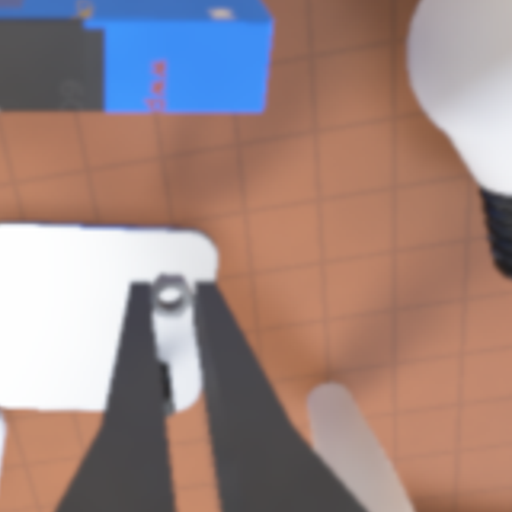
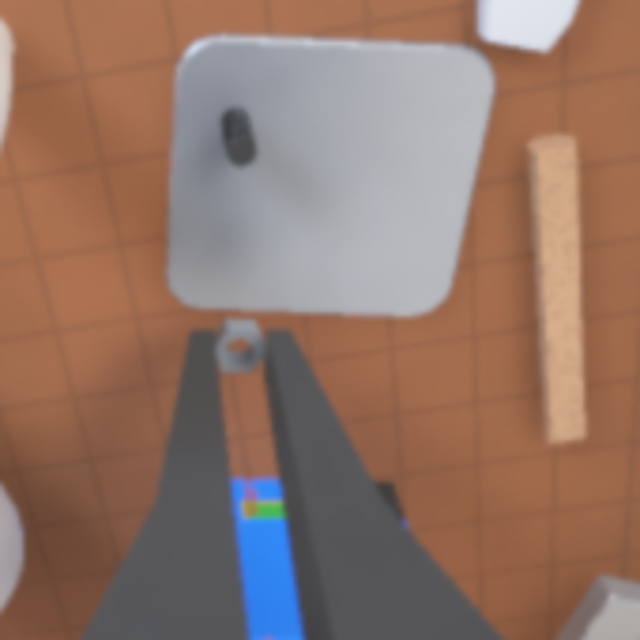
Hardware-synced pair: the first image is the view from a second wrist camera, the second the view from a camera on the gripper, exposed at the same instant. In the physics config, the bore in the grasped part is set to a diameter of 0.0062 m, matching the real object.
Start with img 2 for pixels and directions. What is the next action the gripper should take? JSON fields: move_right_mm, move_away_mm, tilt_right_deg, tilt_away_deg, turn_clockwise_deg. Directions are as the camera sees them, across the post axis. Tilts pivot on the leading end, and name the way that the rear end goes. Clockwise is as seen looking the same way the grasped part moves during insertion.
{"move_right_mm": 6.8, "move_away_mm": -38.8, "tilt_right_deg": 0, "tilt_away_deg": 0, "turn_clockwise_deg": 0}
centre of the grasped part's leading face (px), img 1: (169, 289)
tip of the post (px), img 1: (165, 410)
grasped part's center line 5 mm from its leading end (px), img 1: (170, 300)
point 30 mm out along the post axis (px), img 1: (173, 492)
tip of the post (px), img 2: (241, 152)
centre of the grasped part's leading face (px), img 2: (237, 338)
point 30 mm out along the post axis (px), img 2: (255, 220)
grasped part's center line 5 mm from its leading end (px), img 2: (239, 352)
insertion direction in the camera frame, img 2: [0.00, -0.52, 0.86]
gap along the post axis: 2.0 mm
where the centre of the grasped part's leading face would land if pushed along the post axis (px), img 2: (237, 334)
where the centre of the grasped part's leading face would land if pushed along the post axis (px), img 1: (168, 285)
